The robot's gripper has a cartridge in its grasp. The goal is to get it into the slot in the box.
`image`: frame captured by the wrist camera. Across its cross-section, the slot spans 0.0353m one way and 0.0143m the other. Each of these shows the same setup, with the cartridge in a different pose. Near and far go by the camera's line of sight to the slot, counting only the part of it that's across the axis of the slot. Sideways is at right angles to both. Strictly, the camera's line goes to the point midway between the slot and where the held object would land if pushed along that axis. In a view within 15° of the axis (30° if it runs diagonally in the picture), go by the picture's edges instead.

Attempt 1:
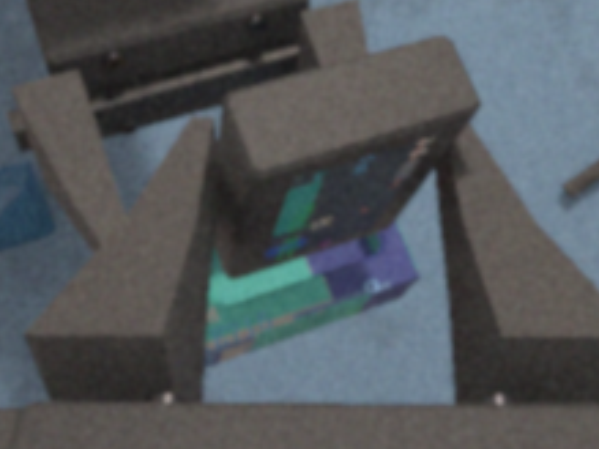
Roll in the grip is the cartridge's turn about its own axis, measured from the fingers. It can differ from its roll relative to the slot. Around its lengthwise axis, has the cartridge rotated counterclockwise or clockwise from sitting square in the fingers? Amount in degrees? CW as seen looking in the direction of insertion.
counterclockwise, 21.5°

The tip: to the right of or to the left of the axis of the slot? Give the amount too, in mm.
right, 0.1 mm

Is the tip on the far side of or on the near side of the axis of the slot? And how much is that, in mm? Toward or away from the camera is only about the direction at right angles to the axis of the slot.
near side, 0.2 mm

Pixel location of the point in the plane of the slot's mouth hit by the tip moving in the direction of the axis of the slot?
x=292, y=245

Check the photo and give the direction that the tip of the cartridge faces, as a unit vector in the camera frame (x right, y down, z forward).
[-0.15, 0.34, 0.93]

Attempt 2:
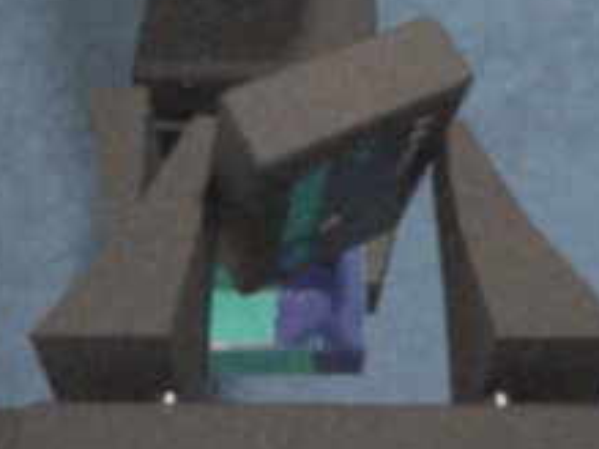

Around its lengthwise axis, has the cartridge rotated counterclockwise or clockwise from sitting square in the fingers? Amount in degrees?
counterclockwise, 28.2°

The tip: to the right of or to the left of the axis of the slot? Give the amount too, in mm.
right, 10.6 mm

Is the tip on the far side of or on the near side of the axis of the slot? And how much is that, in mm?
near side, 1.6 mm

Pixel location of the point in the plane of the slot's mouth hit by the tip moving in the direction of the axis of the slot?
x=308, y=284

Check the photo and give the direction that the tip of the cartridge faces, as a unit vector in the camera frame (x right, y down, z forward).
[-0.11, 0.42, 0.90]

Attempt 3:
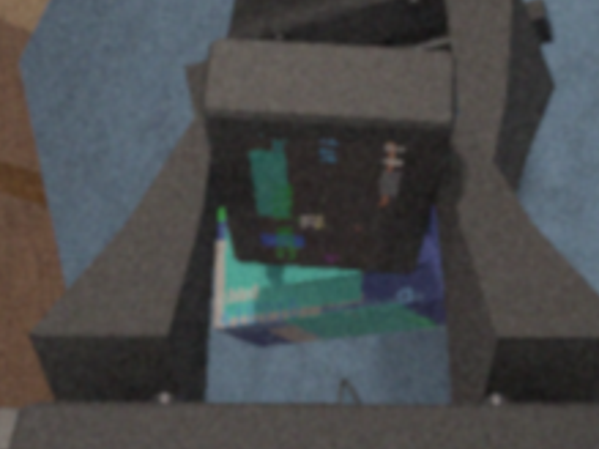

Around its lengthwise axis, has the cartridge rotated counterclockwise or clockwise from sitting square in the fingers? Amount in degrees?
clockwise, 4.0°

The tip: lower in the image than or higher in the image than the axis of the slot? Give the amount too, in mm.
lower, 2.1 mm

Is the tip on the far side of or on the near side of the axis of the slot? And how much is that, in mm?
near side, 1.9 mm

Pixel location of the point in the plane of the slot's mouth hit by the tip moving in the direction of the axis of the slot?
x=343, y=251

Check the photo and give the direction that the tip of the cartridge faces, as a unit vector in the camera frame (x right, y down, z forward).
[0.01, 0.45, 0.89]

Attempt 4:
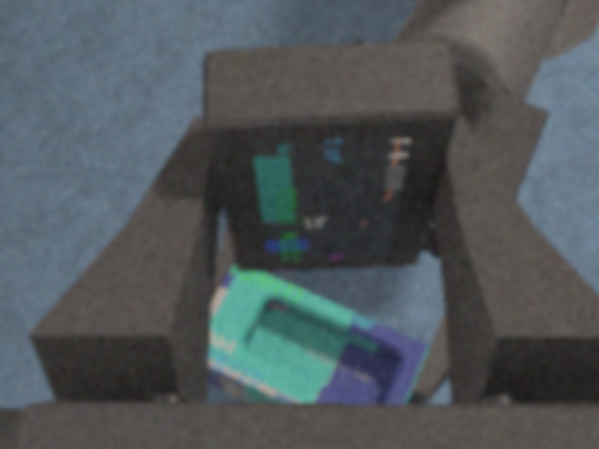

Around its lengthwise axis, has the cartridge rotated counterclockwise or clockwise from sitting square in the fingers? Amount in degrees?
counterclockwise, 2.7°

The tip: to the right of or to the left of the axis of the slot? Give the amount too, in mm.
right, 0.6 mm

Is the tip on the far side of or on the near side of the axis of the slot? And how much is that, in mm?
far side, 5.8 mm

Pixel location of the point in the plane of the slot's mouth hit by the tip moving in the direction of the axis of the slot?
x=324, y=325

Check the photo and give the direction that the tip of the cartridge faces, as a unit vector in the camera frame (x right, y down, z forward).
[0.01, 0.45, 0.89]
